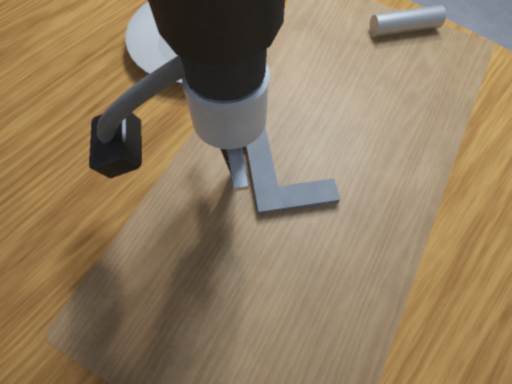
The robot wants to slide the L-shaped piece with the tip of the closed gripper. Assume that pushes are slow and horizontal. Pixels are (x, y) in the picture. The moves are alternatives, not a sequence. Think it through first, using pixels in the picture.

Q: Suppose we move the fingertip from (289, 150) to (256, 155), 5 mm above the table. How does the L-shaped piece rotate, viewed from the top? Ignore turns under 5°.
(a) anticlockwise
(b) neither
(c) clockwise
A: Center of mass: (279, 178)
Looking along the push, its line passes 33 mm right of the center of mass.
Pushing on the right turns it counterclockwise.
Answer: a

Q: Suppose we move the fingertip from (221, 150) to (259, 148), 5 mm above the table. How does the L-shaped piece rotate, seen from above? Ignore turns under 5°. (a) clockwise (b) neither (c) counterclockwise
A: Center of mass: (279, 178)
Looking along the push, its line passes 39 mm left of the center of mass.
Pushing on the left turns it clockwise.
Answer: a

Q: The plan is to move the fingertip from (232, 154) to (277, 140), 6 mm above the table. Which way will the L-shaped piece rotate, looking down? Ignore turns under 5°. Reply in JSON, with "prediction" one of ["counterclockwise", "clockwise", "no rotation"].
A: Center of mass: (279, 178)
Looking along the push, its line passes 46 mm left of the center of mass.
Pushing on the left turns it clockwise.
Answer: {"prediction": "clockwise"}

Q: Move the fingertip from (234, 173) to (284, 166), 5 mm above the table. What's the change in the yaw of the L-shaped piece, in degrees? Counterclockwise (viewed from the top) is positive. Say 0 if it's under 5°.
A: Center of mass: (279, 178)
Looking along the push, its line passes 15 mm left of the center of mass.
Pushing on the left turns it clockwise.
Answer: -19

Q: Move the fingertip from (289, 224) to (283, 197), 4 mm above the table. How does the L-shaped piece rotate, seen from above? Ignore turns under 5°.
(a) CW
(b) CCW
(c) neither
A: Center of mass: (279, 178)
The line of the push goes through the center of mass.
That leaves almost no lever to turn it.
Answer: c

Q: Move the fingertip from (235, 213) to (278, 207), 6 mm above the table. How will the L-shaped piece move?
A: Center of mass: (279, 178)
Looking along the push, its line passes 33 mm right of the center of mass.
Pushing on the right turns it counterclockwise.
Answer: It slides, and turns counterclockwise by about 20° (seen from above).
